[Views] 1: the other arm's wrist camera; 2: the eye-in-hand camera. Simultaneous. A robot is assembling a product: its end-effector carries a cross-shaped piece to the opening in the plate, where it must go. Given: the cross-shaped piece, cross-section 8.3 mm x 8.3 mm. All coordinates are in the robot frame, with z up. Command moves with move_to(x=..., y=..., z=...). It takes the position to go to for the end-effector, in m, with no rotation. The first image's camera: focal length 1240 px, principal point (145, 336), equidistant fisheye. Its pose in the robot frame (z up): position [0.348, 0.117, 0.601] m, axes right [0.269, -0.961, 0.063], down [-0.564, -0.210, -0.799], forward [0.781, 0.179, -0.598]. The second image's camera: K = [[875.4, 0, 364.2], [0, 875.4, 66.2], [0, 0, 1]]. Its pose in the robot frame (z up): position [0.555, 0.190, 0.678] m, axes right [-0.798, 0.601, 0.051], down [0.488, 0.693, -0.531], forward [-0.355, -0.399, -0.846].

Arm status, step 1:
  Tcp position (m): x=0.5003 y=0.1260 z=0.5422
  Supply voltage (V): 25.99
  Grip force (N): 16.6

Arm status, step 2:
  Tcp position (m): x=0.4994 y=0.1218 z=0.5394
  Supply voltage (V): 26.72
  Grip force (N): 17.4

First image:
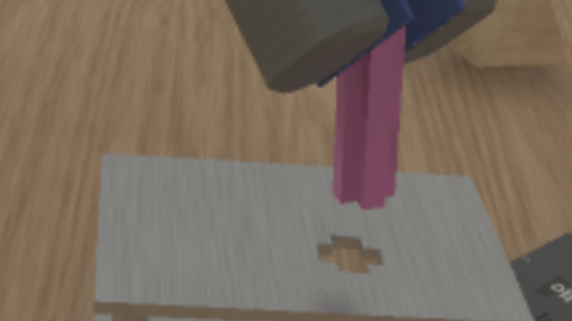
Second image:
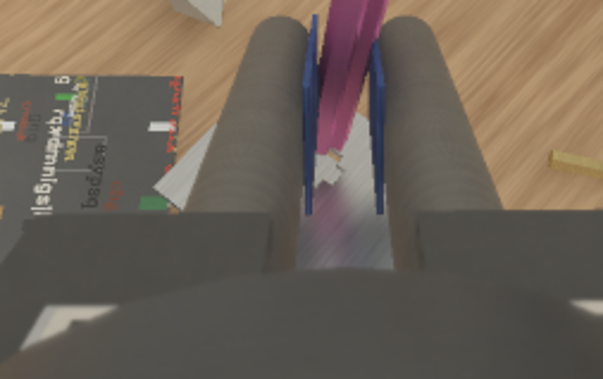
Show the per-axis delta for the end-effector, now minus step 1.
x=-0.0009 y=-0.0042 z=-0.0028
